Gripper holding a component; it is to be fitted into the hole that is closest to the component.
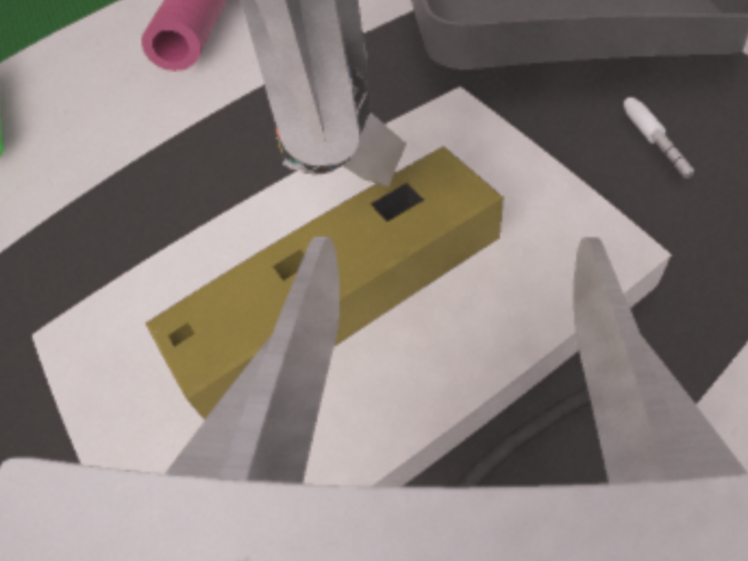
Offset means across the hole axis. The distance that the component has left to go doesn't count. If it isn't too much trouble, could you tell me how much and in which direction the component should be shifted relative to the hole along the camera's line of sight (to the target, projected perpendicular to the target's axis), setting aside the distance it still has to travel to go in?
3.9 mm toward the camera
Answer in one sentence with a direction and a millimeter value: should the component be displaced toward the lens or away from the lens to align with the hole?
It should be displaced 3.9 mm toward the lens.
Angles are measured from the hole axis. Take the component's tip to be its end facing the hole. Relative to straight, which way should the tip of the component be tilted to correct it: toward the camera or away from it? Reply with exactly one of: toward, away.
toward
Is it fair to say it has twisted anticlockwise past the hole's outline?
Yes
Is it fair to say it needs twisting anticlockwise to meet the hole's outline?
No
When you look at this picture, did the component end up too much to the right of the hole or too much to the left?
left
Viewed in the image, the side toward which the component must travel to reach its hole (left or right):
Right
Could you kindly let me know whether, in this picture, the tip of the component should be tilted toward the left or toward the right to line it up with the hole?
The tip should be tilted toward the left.
